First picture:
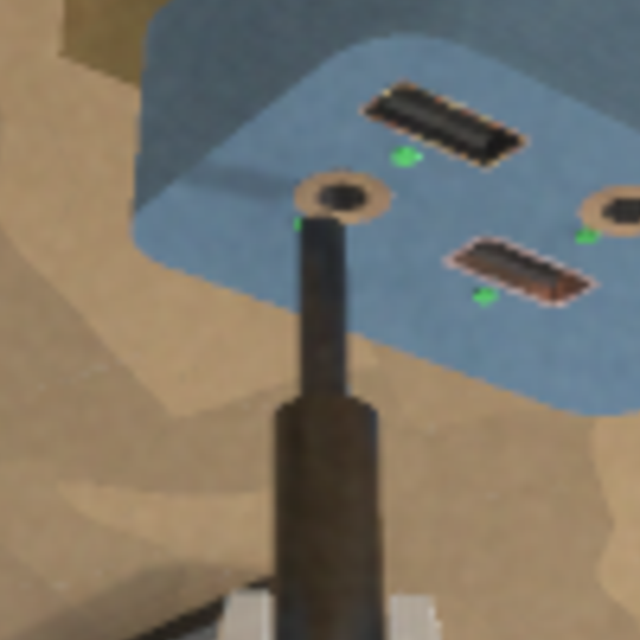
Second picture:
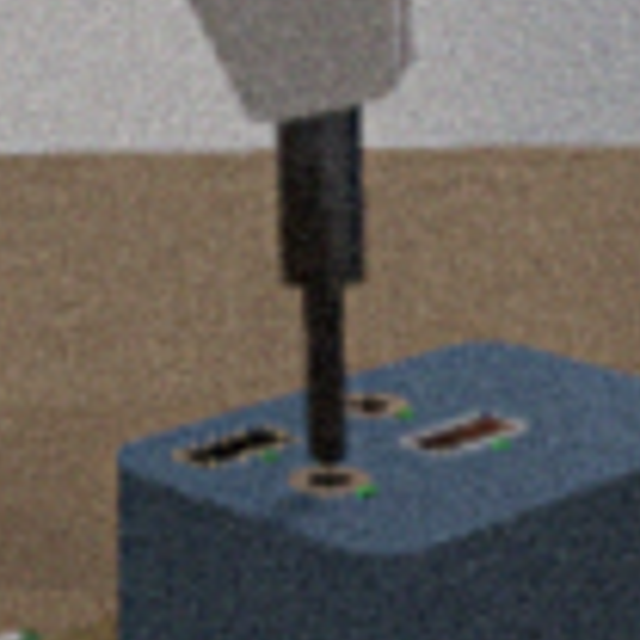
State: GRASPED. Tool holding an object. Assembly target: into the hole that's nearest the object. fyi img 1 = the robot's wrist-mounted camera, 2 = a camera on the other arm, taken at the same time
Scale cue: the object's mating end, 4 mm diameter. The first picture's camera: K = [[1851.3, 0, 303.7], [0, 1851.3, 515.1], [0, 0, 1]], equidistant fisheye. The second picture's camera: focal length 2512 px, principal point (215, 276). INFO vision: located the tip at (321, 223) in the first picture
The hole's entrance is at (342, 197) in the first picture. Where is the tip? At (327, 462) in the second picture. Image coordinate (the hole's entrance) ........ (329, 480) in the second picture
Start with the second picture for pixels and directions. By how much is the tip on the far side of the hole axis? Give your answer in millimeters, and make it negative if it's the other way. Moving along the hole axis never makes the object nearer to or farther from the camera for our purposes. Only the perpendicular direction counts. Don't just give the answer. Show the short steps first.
The second picture: tip at (327, 462), hole at (329, 480)
The first picture: tip at (321, 223), hole at (342, 197)
Let g be the gap along the axis, d the offset away from the second picture's camera, and s the offset to the right in the second picture
s ≈ -0.2 mm
In the second picture it looks 1.7 mm out along the axis: 0.94 g + 0.34 d = 1.7
In the first picture it looks -1.7 mm across the axis (right is positive): 0.99 d + 0.13 s = -1.7
Solving: g = 2.4 mm, d = -1.7 mm
Answer: -1.7
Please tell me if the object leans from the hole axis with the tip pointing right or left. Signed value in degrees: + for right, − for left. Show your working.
Tip at (327, 462)
30 mm back along its center line: (319, 154)
If it were straight, that would be at (332, 156)
The difference has a component of 13.1 px left
At about 10.79 px/mm, that's 13.1 / 10.79 = 1.2 mm
Its back end leans asin(1.2 / 30) = 2° that way, so its tip points right
Answer: 2
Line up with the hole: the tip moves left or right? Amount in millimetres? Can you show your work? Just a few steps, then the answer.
Tip at (327, 462), hole at (329, 480)
Gap along the axis ≈ 2.5 mm
Pushed straight in, it lands at (327, 486)
Its miss has a component of 1.9 px left
Scale that way ≈ 10.39 px/mm
Offset = 1.9 / 10.39 = 0.2 mm
Answer: Right, 0.2 mm
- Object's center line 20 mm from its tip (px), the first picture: (325, 442)
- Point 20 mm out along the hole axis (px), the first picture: (340, 418)
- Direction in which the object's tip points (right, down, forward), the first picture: [-0.01, -0.91, 0.42]
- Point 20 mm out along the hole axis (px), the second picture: (332, 281)
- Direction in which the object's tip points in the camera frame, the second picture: [0.04, 0.97, 0.23]
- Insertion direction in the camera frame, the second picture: [0.00, 0.96, 0.27]
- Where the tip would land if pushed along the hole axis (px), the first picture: (321, 197)
